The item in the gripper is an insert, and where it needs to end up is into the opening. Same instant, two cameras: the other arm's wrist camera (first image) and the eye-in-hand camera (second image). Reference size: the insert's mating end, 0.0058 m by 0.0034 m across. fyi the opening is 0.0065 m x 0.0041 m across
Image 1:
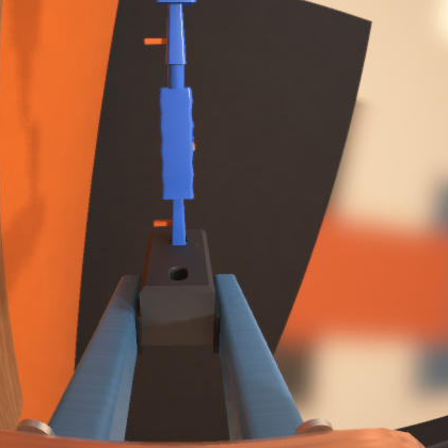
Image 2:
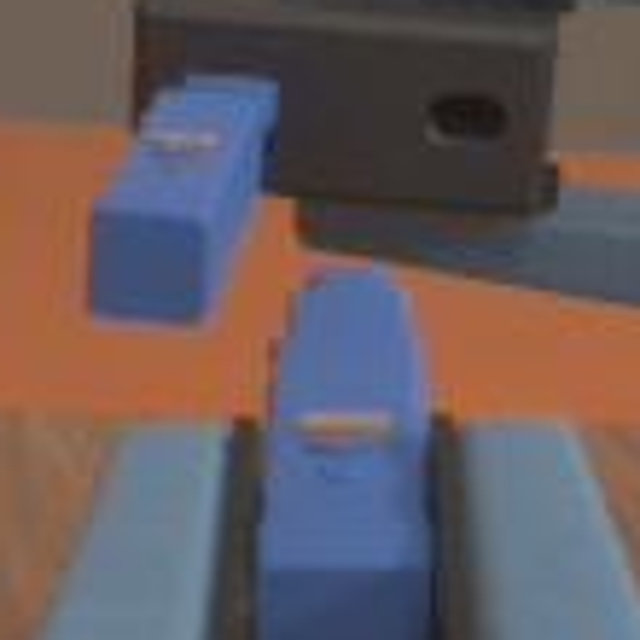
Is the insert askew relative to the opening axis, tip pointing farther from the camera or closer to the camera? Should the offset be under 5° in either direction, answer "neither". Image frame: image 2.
neither
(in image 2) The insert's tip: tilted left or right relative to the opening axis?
Left
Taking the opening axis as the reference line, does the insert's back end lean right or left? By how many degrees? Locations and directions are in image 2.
5° right
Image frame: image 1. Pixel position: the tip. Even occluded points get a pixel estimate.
[175, 87]
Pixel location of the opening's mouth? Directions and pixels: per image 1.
[178, 273]
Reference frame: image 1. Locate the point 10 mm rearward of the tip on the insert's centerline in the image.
[175, 43]
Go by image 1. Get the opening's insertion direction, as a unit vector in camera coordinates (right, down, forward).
[0.03, 0.96, 0.27]
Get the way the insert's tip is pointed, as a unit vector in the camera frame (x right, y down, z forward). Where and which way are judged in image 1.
[0.02, 0.94, 0.34]
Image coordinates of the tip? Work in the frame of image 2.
[347, 287]
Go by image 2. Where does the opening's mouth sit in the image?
[466, 119]
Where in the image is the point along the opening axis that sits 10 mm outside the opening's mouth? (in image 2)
[462, 154]
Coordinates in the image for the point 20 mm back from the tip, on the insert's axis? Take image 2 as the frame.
[346, 407]
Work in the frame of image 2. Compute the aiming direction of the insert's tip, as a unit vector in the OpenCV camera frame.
[0.03, -0.17, 0.98]
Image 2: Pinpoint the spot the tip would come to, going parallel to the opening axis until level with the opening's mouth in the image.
[389, 110]
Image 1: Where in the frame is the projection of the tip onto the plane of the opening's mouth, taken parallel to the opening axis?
[179, 261]
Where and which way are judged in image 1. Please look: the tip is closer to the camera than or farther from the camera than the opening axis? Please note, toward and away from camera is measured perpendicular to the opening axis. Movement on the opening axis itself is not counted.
Farther
